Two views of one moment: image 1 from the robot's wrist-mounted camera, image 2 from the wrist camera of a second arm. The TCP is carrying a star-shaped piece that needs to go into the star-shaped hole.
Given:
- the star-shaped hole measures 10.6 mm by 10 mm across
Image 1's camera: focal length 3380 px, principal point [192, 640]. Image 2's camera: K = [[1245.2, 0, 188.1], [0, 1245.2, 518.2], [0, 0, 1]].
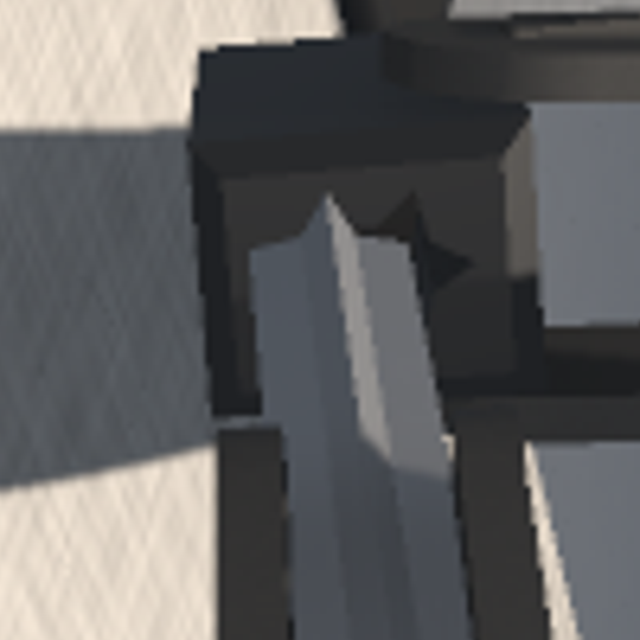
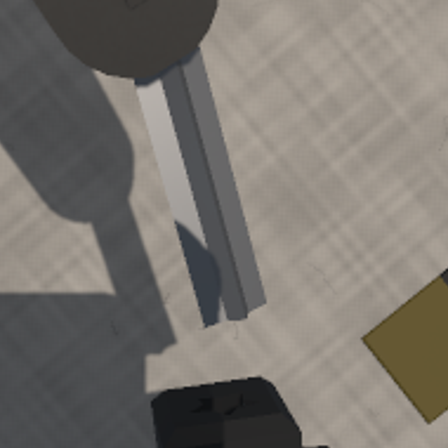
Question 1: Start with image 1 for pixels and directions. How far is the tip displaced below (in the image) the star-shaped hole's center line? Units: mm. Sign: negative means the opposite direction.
-3

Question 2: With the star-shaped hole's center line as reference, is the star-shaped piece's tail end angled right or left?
Right

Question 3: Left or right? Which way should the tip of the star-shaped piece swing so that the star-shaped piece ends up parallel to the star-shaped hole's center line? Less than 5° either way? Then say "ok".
ok

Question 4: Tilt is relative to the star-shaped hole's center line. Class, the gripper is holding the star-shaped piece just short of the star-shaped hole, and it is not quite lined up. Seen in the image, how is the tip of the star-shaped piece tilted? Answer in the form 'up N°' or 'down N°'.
up 9°

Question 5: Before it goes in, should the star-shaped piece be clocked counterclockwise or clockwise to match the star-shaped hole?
clockwise
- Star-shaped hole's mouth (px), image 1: [393, 269]
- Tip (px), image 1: [328, 270]
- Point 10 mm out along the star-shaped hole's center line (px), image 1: [399, 305]
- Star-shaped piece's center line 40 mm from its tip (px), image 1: [368, 557]
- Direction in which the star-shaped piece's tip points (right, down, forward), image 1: [-0.02, -0.47, 0.88]
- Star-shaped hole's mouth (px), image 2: [223, 403]
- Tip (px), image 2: [231, 313]
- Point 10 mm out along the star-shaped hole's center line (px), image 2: [216, 335]
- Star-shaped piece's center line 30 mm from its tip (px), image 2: [172, 99]
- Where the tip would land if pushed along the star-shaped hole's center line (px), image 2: [240, 392]
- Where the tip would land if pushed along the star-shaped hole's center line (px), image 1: [325, 231]
